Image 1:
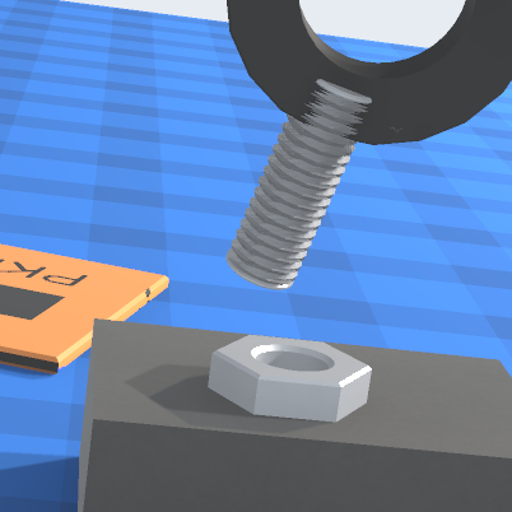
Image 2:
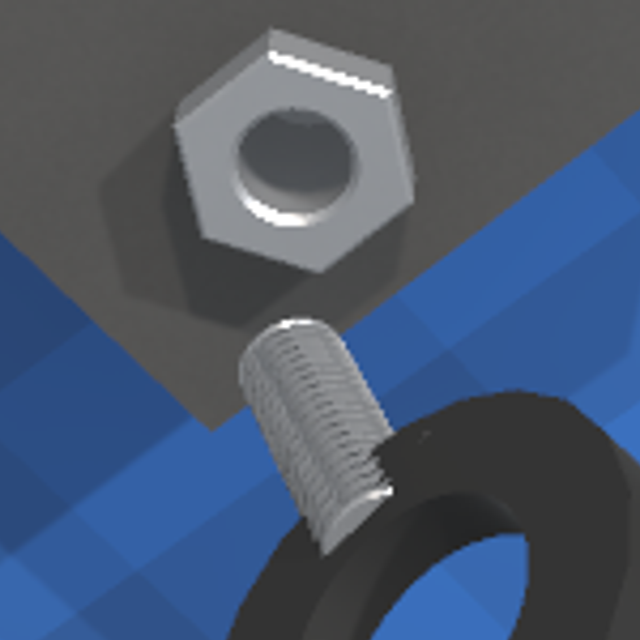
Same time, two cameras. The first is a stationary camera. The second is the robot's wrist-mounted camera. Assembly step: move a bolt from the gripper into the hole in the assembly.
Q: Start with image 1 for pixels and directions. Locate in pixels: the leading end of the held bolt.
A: (258, 271)
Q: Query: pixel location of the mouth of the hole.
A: (292, 357)
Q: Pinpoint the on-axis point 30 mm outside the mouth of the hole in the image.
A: (330, 93)
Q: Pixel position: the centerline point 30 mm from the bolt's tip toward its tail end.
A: (372, 16)
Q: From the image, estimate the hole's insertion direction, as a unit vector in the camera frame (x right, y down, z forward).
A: [-0.14, 0.94, 0.30]
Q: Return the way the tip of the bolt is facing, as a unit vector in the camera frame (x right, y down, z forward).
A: [-0.38, 0.82, 0.43]
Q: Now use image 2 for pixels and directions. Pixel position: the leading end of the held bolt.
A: (292, 365)
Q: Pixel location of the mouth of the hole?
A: (294, 167)
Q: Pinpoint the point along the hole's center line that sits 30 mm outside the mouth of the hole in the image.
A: (264, 384)
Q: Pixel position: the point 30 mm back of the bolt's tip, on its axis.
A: (417, 610)
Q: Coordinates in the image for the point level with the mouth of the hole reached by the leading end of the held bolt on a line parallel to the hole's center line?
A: (302, 285)
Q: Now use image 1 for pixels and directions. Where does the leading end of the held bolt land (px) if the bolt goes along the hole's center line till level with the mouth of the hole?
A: (244, 373)
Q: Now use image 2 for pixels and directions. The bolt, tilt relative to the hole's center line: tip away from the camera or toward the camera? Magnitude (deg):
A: away, 3 degrees
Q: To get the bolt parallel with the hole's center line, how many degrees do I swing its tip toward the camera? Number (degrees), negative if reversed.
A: 3
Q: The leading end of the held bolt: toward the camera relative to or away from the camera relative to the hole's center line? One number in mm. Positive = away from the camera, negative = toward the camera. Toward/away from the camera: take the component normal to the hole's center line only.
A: 9.6
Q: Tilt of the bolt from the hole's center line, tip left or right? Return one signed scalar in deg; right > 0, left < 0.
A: -17
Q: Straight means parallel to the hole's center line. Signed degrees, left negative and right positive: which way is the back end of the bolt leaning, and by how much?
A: +17°
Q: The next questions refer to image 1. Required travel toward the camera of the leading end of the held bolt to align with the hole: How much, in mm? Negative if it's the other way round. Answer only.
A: -8.3
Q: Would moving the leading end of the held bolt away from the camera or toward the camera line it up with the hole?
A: away
